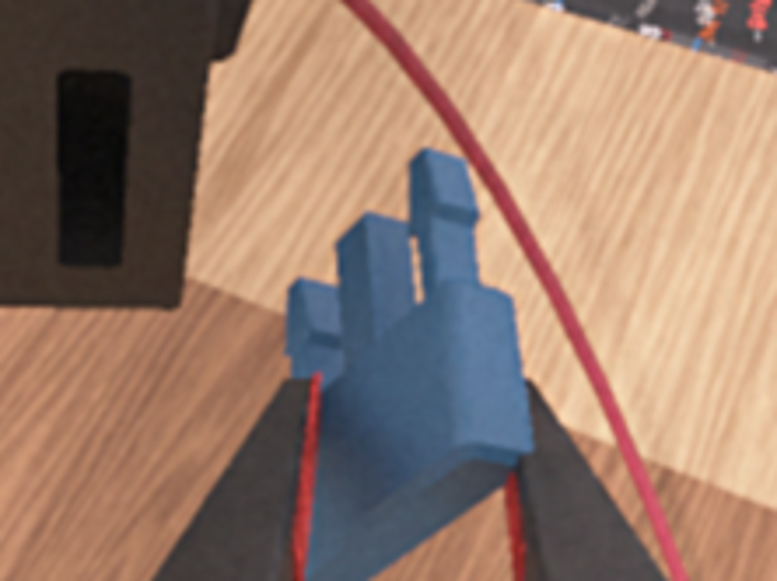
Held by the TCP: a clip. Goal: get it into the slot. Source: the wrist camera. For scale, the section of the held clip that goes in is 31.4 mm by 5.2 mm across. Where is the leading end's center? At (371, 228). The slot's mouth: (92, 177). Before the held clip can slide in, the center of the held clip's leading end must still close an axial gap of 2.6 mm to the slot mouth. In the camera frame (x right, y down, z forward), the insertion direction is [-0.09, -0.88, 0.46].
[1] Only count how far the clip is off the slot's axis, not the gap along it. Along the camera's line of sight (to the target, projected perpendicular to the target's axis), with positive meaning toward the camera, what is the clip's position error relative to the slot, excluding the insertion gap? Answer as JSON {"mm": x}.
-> {"mm": -7}
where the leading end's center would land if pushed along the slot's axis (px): (369, 207)
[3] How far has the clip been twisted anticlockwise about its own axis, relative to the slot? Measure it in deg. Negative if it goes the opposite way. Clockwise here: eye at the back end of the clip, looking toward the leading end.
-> -21
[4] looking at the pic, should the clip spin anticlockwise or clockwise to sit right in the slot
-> anticlockwise
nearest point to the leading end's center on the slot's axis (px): (92, 200)
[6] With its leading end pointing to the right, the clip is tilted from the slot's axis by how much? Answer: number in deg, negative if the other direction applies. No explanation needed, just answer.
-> 1
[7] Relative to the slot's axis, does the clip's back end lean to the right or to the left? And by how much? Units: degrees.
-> left, 1°
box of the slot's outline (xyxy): [55, 67, 133, 269]
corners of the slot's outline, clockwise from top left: (55, 67), (133, 71), (122, 269), (57, 267)
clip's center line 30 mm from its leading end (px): (394, 498)
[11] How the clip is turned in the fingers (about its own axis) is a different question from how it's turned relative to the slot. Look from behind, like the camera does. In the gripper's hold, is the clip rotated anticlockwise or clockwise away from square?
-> It's rotated clockwise by 31 degrees.
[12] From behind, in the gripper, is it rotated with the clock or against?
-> with
